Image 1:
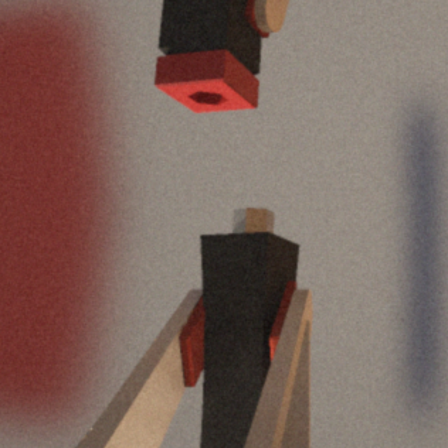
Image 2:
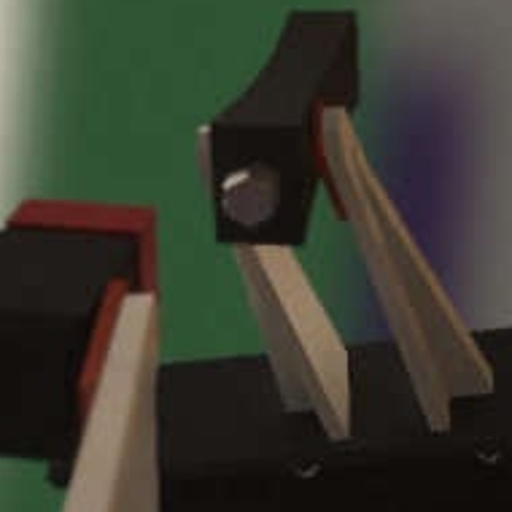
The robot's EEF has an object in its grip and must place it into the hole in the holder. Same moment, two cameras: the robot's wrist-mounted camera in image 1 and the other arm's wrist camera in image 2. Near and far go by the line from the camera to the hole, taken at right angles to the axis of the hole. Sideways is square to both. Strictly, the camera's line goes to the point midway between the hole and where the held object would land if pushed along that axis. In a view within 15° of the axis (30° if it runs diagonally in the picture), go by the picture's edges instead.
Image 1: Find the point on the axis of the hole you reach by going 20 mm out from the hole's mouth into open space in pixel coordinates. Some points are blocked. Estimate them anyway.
[200, 198]

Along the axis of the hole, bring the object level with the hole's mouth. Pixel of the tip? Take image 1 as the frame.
[261, 89]

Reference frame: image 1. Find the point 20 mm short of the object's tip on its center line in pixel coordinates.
[250, 327]

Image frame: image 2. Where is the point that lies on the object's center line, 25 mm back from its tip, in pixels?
[285, 131]

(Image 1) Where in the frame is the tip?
[254, 211]

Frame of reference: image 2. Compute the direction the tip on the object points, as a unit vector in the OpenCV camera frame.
[-0.19, 0.27, -0.94]

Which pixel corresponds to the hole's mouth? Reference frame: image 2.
[94, 266]

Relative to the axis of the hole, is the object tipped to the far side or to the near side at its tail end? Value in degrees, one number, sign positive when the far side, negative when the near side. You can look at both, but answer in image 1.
-1

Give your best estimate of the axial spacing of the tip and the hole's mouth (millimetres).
23.3

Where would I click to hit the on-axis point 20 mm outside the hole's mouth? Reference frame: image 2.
[146, 190]

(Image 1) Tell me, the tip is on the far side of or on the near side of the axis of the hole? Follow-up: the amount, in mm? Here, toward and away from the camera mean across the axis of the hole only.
7.4 mm to the near side

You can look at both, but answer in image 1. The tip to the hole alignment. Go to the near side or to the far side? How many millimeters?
7.4 mm to the far side

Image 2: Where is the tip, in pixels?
[247, 202]

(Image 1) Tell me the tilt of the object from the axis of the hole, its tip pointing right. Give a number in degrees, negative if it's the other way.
-1

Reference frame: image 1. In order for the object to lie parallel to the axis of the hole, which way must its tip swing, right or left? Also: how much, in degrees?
1 degree right

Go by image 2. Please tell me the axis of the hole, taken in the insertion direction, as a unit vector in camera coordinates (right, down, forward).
[-0.17, 0.27, -0.95]

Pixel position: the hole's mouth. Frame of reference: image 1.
[208, 98]

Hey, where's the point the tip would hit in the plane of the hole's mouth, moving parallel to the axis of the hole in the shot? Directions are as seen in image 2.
[204, 293]
